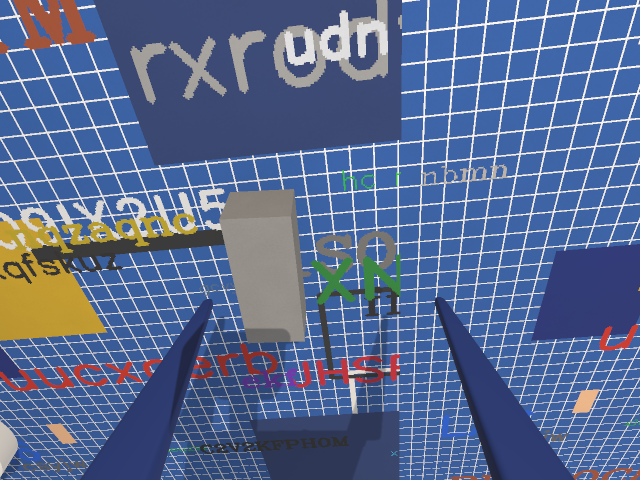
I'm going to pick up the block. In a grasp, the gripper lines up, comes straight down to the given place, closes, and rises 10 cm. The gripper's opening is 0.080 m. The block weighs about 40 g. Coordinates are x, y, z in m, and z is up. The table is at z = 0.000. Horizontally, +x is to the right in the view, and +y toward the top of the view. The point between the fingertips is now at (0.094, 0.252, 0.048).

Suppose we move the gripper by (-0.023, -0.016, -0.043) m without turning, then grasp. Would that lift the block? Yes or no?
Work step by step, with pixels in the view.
Open fingertips: (188, 263) and (358, 262)
Their height above the table: 0.006 m
Way in: clear.
The fingers overlap it by 0.017 m from their tips.
Width at the pads: 0.027 m
Once gripped, the pads press on it head-on.
Weight: about 40 g
Center of mass: (269, 270), 0.000 m horizontally from the middle of where it's gripped
The pads can hold that.
Answer: Yes

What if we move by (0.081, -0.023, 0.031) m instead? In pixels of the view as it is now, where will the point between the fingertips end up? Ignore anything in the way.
(571, 419)

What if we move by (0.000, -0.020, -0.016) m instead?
(323, 310)

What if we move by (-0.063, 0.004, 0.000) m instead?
(145, 292)

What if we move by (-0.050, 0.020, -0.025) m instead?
(194, 216)
